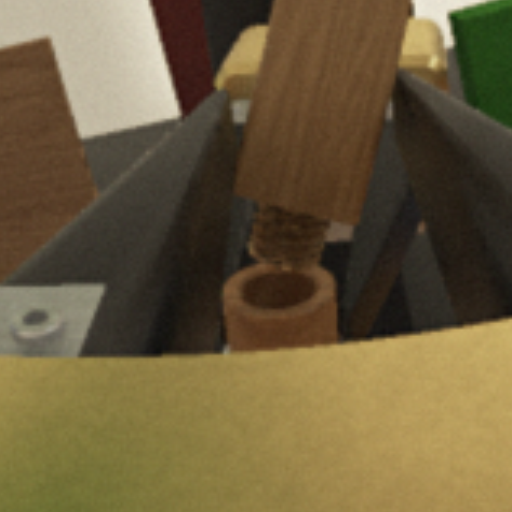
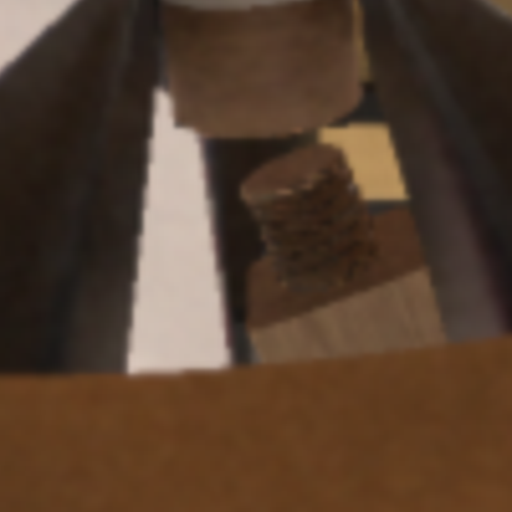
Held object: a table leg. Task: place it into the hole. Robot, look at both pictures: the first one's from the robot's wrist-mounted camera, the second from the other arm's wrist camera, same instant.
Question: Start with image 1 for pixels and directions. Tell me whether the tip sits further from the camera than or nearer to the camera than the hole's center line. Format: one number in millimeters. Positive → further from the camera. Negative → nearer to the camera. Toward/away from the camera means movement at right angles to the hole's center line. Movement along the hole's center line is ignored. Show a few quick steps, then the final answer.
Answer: Tip at (283, 254), hole at (278, 286)
Gap along the axis ≈ 11.3 mm
Pushed straight in, it lands at (287, 298)
Its miss has a component of 12.1 px nearer to the camera
Scale that way ≈ 2.32 px/mm
Offset = 12.1 / 2.32 = 5.2 mm
Answer: -5.2
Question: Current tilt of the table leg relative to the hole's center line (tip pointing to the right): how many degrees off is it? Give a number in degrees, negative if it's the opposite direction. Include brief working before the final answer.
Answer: Tip at (283, 254)
50 mm back along its center line: (339, 31)
If it were straight, that would be at (262, 28)
The difference has a component of 76.6 px to the right
At about 5.14 px/mm, that's 76.6 / 5.14 = 14.9 mm
Its tail end leans asin(14.9 / 50) = 17° that way, so its tip points to the left
Answer: -17
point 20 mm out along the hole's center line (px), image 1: (271, 209)
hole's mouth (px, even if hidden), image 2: (266, 105)
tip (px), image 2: (291, 167)
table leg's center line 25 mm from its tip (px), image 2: (353, 316)
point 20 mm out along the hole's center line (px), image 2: (277, 239)
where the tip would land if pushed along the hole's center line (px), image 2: (285, 92)
